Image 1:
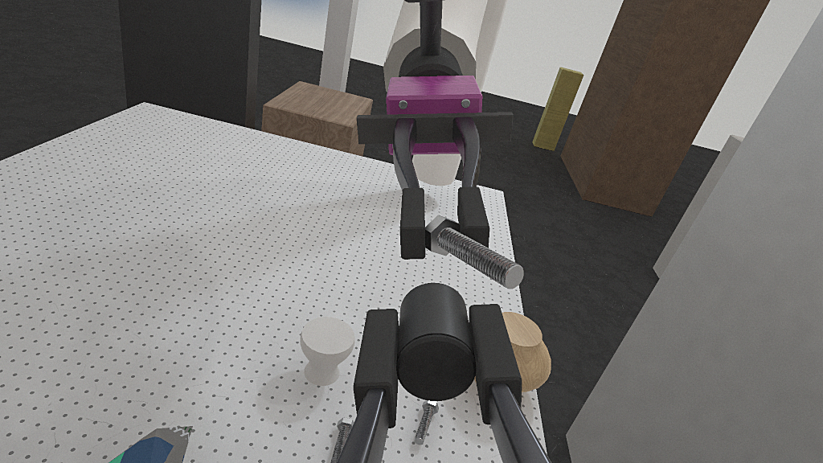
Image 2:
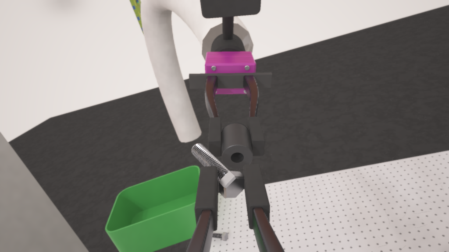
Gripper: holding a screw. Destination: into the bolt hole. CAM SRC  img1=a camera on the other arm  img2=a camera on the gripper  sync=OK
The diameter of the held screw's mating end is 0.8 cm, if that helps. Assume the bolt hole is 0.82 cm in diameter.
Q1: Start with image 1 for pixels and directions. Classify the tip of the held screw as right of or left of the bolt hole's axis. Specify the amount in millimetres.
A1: 25.4 mm right
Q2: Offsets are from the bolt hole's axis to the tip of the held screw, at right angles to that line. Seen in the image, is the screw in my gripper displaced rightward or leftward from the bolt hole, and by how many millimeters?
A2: Rightward, 25.4 mm
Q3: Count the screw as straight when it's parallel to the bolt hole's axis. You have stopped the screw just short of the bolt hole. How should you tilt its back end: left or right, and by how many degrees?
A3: Right, 31°
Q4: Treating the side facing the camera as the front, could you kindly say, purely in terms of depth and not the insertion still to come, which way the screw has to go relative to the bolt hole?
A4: Toward the back
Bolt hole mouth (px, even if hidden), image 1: x=433, y=311
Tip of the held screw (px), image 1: x=514, y=277
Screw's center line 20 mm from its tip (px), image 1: x=471, y=252
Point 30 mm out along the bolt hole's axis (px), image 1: x=430, y=265
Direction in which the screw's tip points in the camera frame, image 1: [0.52, 0.33, -0.79]
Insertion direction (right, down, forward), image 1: [-0.01, 0.39, -0.92]
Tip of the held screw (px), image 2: x=197, y=148
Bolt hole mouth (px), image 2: x=237, y=157
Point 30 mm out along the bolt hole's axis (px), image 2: x=240, y=193
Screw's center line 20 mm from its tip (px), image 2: x=214, y=166
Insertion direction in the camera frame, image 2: [-0.01, -0.53, 0.85]
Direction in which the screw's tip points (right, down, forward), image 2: [-0.55, -0.41, 0.73]
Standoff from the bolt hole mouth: 2.1 mm
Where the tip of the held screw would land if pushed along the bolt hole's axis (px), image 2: x=197, y=146
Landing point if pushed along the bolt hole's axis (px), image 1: x=515, y=280
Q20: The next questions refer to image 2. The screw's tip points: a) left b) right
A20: a
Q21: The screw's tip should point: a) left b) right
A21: b
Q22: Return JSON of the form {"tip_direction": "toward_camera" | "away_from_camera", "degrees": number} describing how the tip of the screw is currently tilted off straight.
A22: {"tip_direction": "away_from_camera", "degrees": 3}
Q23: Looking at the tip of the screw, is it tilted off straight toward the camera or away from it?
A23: Away
